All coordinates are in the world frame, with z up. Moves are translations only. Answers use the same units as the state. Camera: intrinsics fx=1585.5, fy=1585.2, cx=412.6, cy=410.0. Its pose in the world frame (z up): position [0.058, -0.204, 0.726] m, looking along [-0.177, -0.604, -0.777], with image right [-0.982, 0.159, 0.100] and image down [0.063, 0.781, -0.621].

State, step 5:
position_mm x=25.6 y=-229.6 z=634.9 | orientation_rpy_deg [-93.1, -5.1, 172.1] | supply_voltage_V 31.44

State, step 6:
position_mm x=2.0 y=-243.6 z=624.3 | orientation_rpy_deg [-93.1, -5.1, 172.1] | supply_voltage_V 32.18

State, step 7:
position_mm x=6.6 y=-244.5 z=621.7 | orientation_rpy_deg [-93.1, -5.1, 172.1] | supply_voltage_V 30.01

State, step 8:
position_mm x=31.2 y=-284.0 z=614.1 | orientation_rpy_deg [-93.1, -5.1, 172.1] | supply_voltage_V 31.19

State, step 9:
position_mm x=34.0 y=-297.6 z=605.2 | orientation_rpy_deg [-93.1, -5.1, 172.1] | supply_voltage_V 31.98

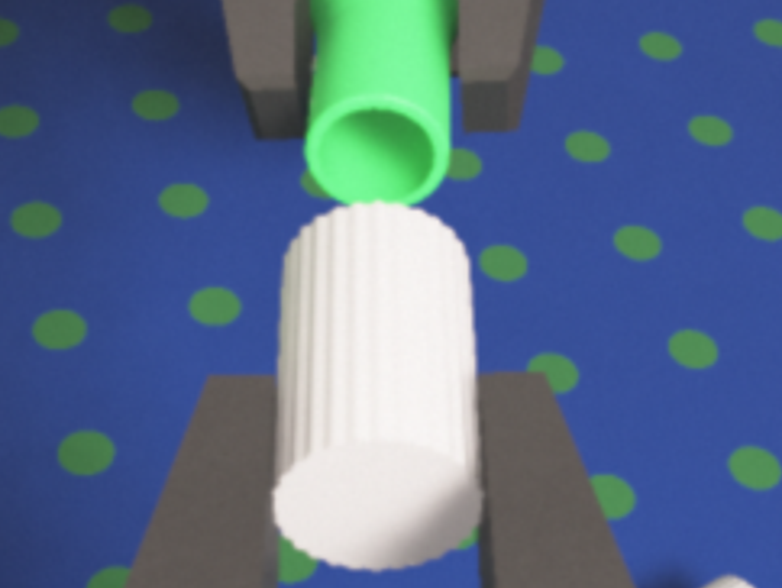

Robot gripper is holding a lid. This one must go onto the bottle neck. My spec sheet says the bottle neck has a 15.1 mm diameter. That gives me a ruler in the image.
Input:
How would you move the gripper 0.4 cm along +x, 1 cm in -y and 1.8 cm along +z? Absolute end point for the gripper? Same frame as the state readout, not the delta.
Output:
x=38.0 y=-307.6 z=623.2
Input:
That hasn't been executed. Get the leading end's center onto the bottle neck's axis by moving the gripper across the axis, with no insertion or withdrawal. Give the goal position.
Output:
x=34.8 y=-298.5 z=613.4
